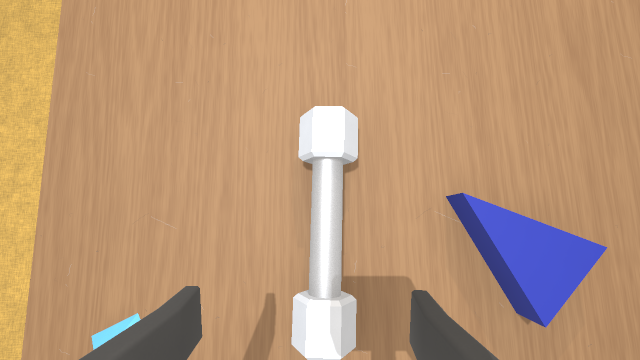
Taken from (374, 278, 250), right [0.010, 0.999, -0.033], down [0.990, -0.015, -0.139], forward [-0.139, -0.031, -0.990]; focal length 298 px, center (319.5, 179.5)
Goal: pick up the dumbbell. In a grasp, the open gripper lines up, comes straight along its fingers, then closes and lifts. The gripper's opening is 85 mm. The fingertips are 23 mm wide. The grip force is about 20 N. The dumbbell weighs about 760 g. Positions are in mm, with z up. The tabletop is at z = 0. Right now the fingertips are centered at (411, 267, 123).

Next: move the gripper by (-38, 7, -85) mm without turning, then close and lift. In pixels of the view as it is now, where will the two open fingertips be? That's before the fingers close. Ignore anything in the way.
(265, 220) and (385, 222)

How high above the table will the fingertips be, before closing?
38 mm

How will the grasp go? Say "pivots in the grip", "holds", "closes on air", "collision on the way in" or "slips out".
closes on air

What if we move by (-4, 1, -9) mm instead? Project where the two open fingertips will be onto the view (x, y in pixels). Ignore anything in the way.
(213, 298) and (408, 301)

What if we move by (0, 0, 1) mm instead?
(199, 313) and (411, 318)
